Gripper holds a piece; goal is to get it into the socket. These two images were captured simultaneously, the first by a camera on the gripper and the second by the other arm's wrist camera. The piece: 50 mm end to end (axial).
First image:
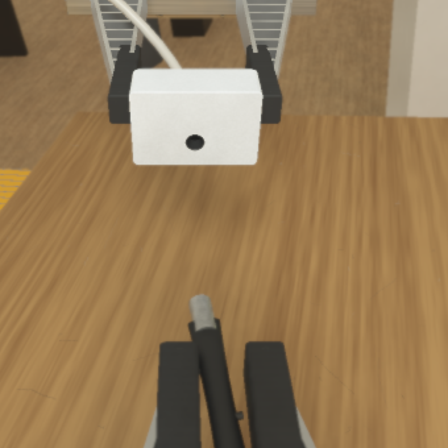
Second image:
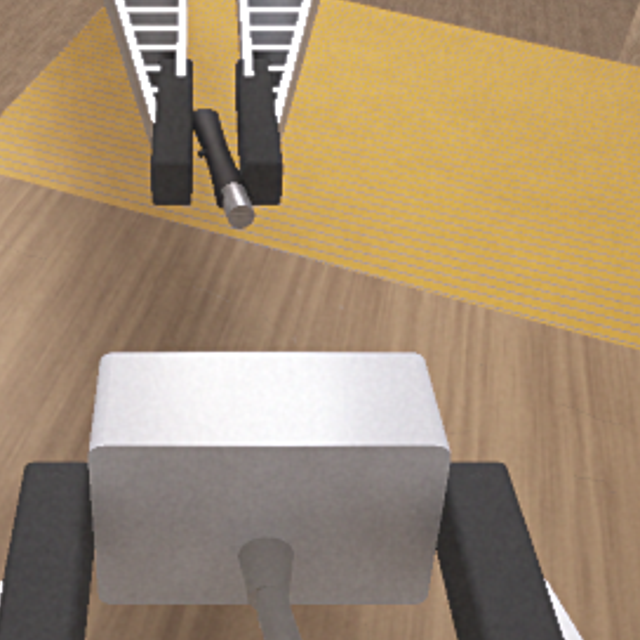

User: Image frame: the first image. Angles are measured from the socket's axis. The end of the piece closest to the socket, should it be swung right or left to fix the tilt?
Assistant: It should be swung right.

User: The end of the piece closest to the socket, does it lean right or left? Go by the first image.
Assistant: It leans left.

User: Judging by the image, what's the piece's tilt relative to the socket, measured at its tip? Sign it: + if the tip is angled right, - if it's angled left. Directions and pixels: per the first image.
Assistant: -8°

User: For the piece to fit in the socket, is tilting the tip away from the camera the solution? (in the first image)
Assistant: Yes

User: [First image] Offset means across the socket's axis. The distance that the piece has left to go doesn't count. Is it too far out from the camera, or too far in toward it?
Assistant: Too far out from the camera, 4.1 mm.

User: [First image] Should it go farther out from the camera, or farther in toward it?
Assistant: Farther in toward the camera, 4.1 mm.

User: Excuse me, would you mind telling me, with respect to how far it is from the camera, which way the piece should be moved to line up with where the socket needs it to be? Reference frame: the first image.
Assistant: Nearer the camera
